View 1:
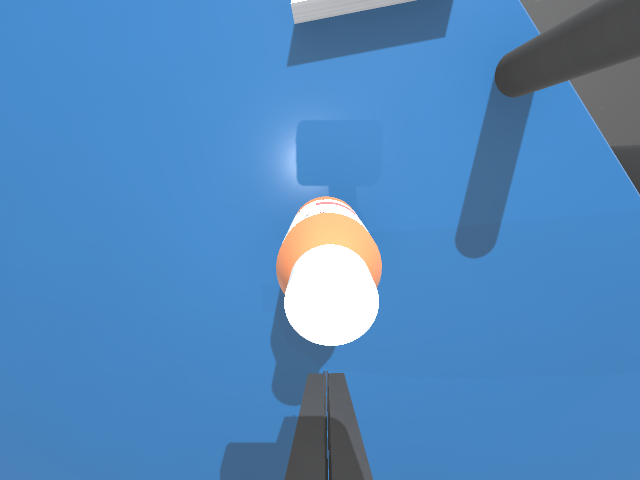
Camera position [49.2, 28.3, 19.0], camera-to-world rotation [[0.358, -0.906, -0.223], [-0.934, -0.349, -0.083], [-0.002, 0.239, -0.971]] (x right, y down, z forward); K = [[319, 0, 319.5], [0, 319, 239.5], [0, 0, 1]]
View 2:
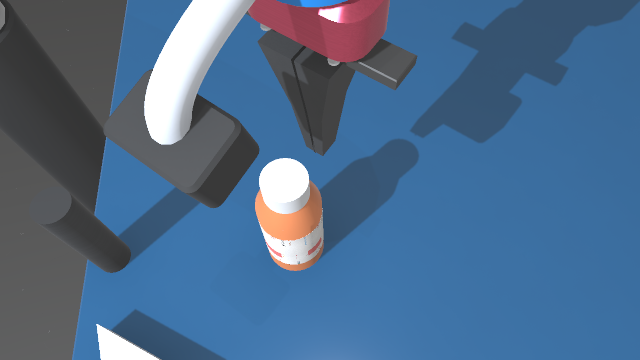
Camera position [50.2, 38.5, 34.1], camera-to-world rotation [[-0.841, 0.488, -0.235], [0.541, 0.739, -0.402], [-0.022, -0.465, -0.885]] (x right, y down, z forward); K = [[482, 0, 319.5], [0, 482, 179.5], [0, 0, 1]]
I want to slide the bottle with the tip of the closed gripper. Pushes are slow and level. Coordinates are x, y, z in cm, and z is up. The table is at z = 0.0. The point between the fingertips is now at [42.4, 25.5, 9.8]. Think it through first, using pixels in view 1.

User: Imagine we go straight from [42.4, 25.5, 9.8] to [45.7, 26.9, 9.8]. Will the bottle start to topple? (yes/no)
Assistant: Center of mass: [327, 250]
Path: [326, 387] to [323, 288]
The push is 9.8 cm up, and the edge of the base is 2.1 cm past the center of mass.
Tipping takes table friction over about 0.2, and most tables have more.
Answer: yes
